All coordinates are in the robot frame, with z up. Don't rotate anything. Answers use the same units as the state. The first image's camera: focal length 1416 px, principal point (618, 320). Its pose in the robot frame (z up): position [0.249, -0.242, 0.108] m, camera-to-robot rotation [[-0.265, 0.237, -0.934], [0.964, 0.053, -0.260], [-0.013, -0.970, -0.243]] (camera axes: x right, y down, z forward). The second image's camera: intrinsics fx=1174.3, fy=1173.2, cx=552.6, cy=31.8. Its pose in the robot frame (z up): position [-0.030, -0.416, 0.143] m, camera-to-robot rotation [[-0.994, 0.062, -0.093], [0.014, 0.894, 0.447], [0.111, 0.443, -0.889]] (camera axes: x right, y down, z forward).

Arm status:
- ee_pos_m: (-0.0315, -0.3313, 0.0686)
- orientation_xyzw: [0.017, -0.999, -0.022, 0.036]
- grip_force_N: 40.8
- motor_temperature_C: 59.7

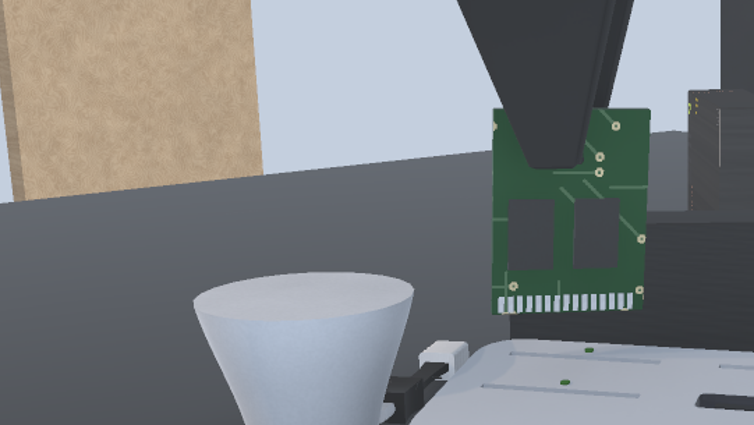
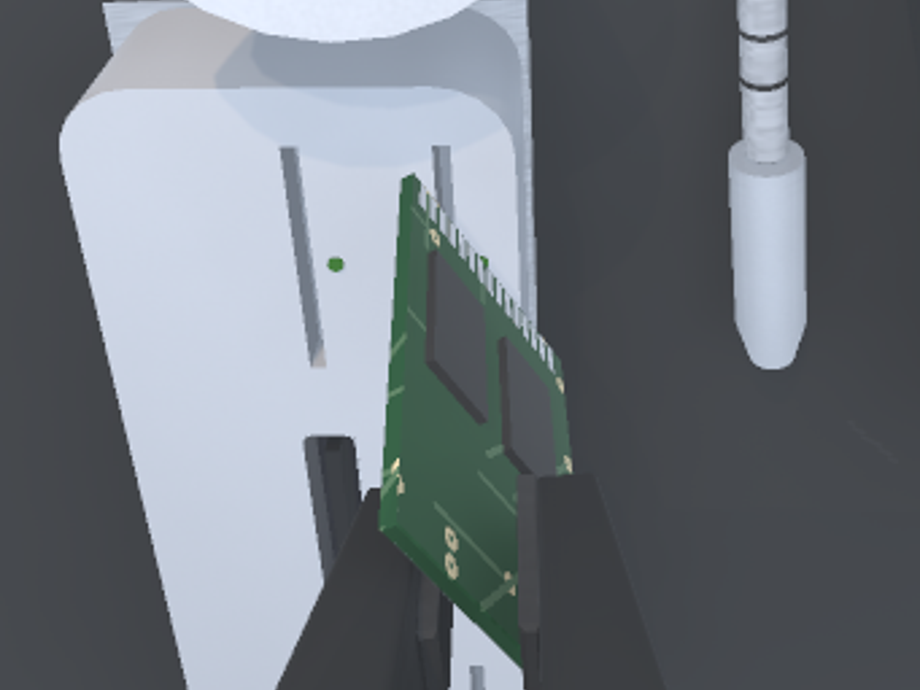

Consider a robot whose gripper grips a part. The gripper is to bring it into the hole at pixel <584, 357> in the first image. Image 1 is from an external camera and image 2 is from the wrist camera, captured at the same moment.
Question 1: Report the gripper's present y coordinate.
-0.3313 m

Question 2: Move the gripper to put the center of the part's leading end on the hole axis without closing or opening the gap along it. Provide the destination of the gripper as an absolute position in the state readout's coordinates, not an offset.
(-0.0264, -0.3265, 0.0680)

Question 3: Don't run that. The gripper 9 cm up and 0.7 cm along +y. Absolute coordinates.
(-0.0315, -0.3243, 0.1586)
